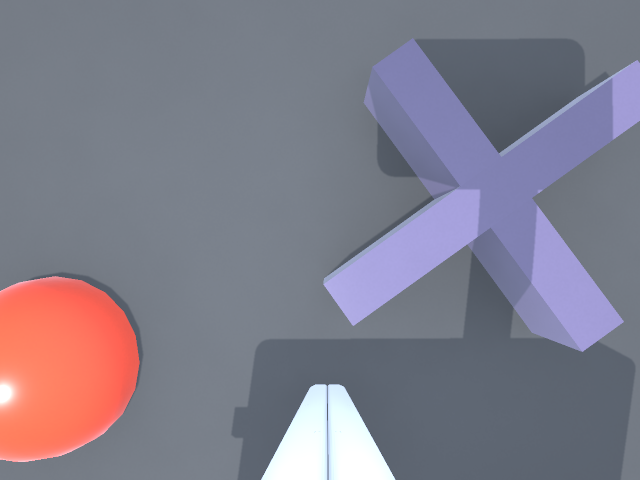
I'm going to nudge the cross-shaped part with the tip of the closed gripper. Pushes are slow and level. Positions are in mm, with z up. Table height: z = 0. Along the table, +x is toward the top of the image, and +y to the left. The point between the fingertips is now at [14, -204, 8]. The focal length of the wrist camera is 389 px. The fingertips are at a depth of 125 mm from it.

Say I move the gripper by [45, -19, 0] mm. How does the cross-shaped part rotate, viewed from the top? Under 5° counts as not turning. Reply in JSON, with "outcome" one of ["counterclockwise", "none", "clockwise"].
{"outcome": "clockwise"}

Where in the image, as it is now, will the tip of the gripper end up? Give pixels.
[386, 248]

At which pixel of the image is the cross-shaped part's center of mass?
[477, 198]

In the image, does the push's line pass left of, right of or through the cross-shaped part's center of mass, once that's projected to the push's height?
Left of it

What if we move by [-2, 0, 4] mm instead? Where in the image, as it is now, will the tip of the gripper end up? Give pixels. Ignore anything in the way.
[327, 397]
